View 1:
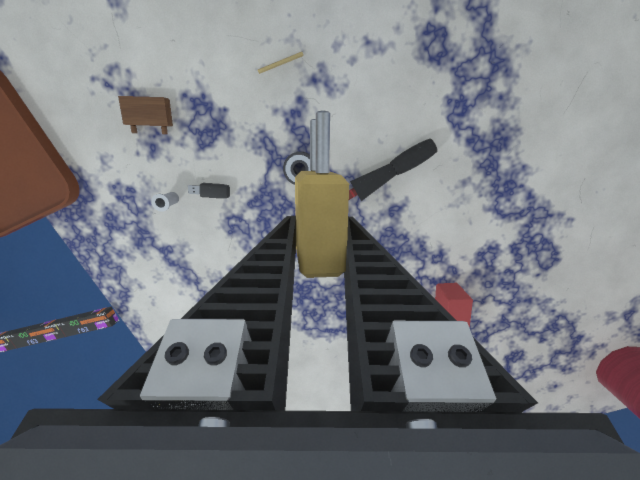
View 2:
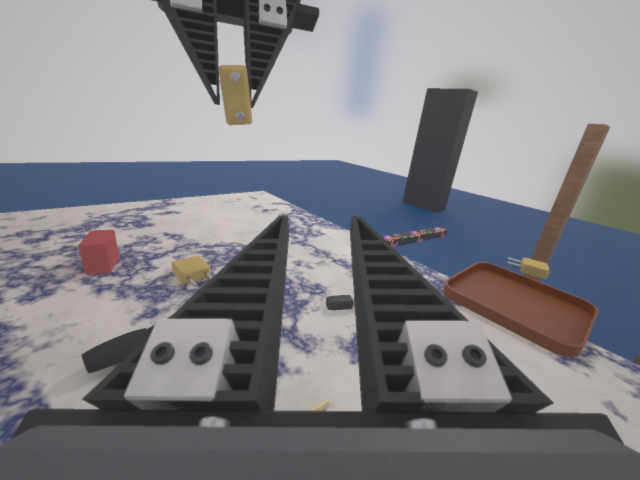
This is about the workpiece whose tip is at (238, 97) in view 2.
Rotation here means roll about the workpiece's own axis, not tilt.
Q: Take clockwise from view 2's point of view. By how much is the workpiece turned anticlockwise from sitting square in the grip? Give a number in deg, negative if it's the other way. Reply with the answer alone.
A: 7
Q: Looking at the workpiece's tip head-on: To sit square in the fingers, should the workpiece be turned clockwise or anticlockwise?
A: Clockwise
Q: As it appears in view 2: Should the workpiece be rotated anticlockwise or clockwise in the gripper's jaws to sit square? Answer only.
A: Clockwise
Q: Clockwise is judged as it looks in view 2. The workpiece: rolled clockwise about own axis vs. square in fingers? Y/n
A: No
